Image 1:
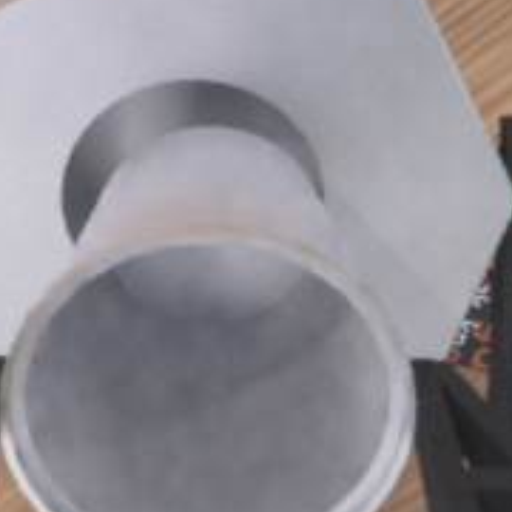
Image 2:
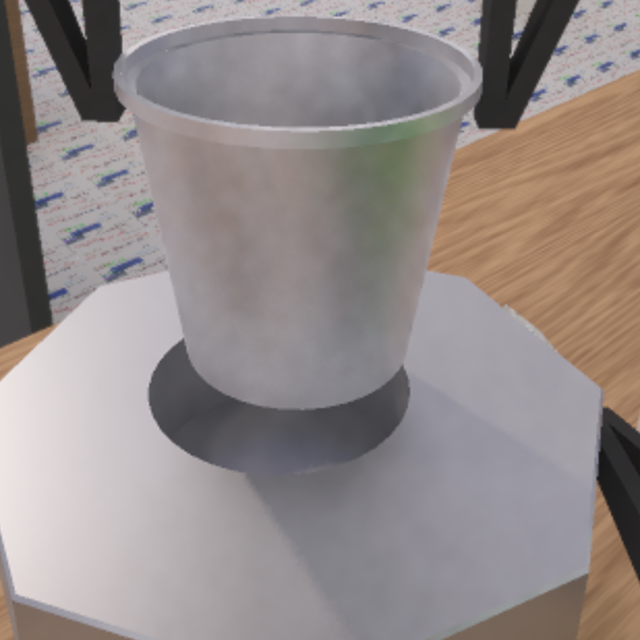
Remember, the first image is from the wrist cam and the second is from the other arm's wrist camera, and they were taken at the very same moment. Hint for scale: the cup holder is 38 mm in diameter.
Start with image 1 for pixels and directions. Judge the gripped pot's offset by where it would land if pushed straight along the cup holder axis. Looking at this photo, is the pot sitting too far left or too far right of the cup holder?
It's sitting too far right.
